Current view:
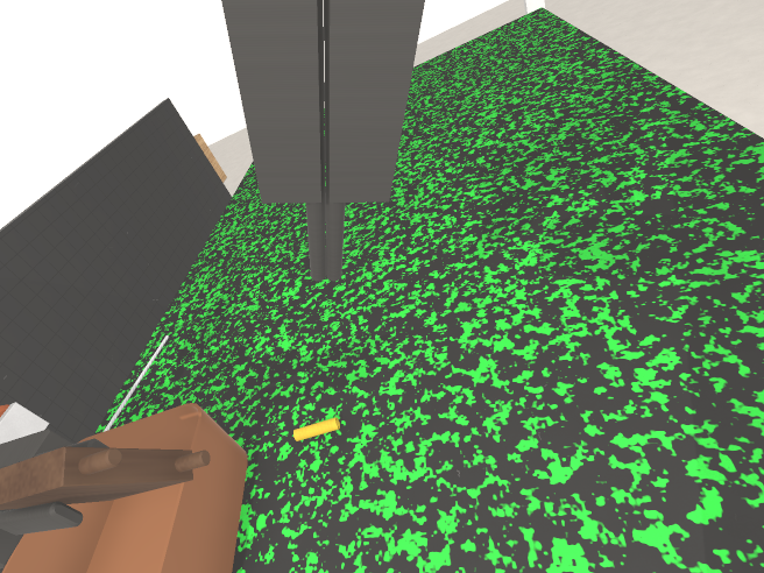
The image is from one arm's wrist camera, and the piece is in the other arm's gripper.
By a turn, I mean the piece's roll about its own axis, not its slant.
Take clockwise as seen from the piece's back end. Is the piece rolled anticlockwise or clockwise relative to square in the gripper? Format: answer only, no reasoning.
Clockwise
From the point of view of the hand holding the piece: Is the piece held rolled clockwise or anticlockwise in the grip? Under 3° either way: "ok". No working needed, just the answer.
Clockwise
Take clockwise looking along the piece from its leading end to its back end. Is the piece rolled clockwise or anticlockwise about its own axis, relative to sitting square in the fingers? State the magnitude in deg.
28° anticlockwise
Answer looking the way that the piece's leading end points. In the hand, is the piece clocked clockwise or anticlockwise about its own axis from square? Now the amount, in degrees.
28° clockwise
